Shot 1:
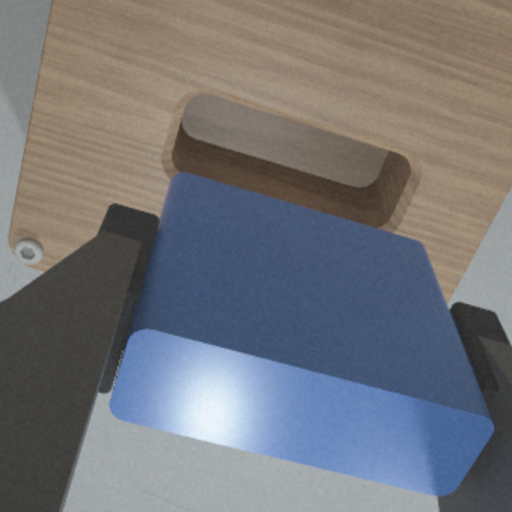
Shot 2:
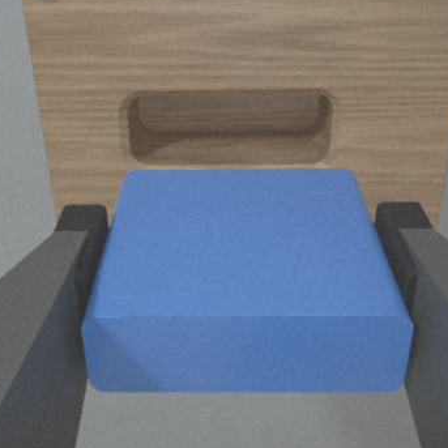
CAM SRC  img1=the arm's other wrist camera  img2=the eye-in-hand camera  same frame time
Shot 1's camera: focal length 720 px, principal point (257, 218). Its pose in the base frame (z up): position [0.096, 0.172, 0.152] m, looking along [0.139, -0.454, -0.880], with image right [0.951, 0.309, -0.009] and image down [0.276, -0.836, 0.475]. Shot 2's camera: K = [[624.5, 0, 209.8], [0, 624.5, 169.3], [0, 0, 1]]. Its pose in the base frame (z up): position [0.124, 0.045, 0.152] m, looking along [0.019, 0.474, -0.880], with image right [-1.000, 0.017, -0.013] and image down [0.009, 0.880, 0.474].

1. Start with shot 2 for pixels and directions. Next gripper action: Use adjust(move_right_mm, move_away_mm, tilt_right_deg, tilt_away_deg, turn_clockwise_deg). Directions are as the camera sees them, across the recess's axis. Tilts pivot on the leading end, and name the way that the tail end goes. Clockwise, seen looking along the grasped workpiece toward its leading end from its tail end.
adjust(-1.3, 0.0, 0, 0, 0)
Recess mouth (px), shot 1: (292, 168)
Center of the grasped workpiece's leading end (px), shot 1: (291, 242)
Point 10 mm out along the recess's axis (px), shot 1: (293, 188)
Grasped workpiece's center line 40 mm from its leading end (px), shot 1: (301, 399)
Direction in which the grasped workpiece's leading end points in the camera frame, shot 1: [0.01, -0.48, 0.88]
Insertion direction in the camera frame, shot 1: [0.01, -0.47, 0.88]
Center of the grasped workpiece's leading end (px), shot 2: (238, 201)
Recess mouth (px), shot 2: (229, 133)
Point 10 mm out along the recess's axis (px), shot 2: (230, 151)
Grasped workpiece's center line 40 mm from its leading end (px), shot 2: (245, 338)
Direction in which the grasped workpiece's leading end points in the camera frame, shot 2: [0.02, -0.47, 0.88]
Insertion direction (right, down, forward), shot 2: [0.01, -0.47, 0.88]
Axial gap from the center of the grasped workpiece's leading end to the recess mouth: 33 mm
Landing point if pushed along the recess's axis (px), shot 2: (235, 133)
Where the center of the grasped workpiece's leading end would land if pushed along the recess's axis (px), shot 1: (286, 166)
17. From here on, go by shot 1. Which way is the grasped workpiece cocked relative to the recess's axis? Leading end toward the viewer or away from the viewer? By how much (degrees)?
0 degrees
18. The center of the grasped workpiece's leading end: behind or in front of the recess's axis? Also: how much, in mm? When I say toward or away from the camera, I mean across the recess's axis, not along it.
In front, 1 mm
